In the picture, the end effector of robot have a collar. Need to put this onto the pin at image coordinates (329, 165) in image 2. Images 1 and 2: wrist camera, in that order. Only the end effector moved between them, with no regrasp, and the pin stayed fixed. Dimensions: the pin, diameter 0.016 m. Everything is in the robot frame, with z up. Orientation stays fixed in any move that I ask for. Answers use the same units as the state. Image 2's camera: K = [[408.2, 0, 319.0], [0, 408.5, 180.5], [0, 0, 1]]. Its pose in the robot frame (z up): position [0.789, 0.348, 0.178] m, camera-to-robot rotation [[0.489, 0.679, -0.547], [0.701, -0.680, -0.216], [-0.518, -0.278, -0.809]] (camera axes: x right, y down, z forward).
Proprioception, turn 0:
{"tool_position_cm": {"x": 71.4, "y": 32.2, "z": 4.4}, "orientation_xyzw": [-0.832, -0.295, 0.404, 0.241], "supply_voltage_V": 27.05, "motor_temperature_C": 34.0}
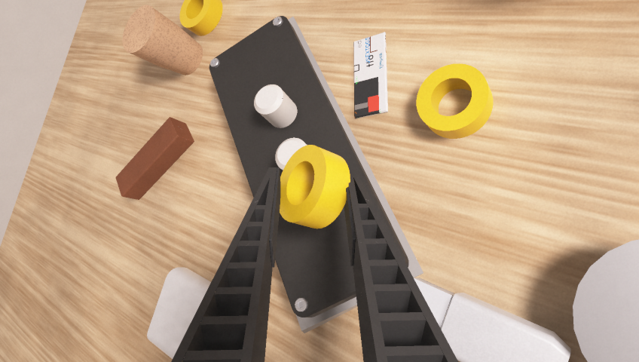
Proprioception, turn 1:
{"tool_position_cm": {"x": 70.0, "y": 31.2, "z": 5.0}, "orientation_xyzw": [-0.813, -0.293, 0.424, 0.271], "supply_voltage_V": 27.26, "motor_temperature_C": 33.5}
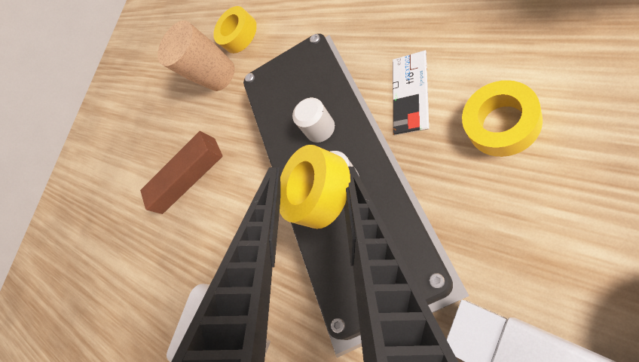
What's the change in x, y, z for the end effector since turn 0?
{"x": -1.4, "y": -1.0, "z": 0.6}

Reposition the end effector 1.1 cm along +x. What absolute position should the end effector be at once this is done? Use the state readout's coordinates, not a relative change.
{"x": 71.1, "y": 31.2, "z": 5.0}
